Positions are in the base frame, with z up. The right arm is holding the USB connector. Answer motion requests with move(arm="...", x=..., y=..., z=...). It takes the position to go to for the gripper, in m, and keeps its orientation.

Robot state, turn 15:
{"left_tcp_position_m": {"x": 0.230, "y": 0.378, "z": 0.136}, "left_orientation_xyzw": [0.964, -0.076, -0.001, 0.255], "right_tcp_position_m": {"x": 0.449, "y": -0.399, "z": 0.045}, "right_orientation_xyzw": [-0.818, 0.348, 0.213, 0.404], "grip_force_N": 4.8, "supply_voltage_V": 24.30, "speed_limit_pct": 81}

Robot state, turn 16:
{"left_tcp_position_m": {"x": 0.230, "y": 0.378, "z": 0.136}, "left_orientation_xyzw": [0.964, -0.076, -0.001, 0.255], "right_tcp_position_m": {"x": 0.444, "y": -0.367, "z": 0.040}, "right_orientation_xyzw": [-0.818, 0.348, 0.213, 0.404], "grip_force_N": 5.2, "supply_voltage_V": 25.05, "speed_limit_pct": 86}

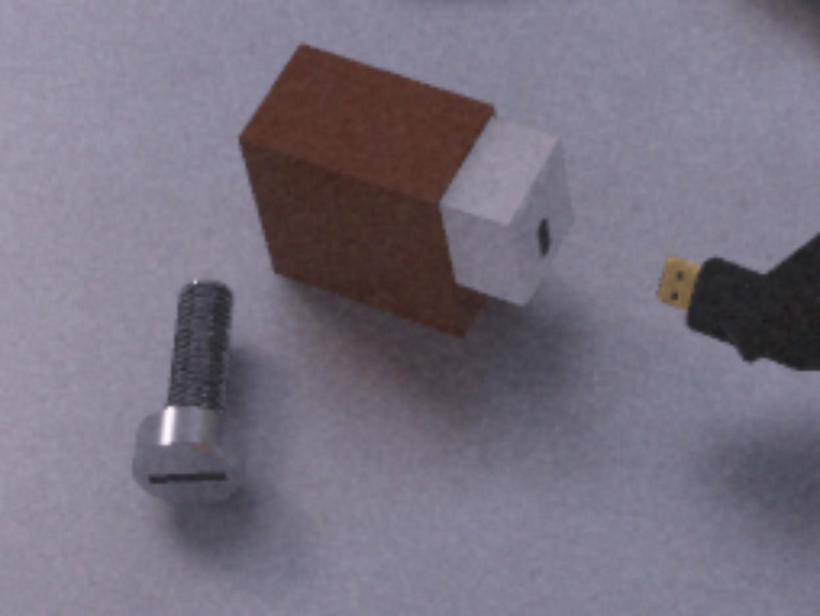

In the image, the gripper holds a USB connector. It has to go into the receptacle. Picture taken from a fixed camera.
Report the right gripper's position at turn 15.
{"x": 0.449, "y": -0.399, "z": 0.045}

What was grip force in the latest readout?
5.2 N
